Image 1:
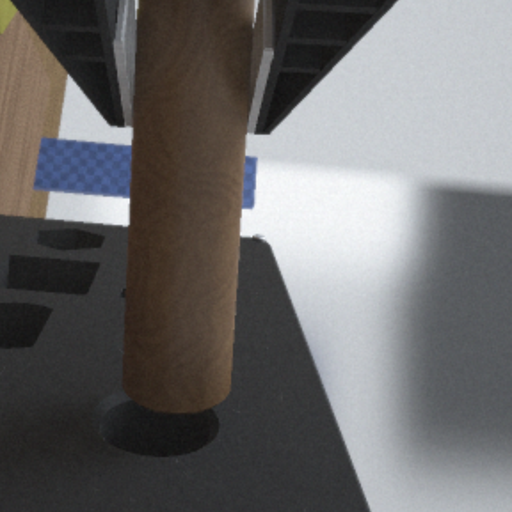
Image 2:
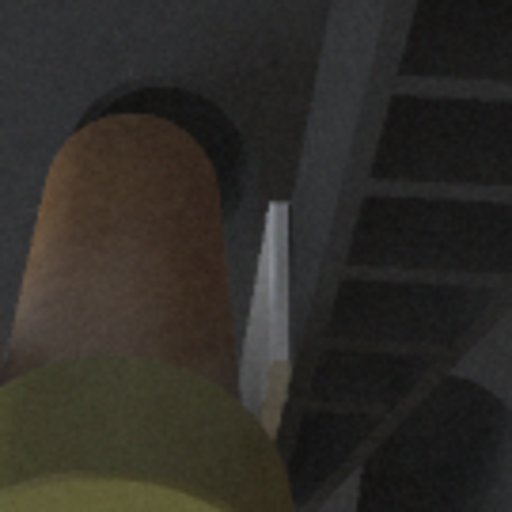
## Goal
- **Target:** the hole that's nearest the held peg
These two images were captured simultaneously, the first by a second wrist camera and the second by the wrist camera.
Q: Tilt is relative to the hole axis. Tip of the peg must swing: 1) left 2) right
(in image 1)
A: 1
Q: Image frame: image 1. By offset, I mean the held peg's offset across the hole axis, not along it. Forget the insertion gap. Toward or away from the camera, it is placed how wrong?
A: Too far away from the camera
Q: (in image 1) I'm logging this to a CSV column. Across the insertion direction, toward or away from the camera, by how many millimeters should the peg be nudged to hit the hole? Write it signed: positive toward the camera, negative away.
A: 1
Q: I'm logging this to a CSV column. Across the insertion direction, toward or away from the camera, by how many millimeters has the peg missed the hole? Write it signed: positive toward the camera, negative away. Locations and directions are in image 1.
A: -1
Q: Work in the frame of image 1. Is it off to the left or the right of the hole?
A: right
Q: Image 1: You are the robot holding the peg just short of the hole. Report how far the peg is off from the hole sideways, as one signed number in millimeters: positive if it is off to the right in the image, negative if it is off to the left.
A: +4 mm
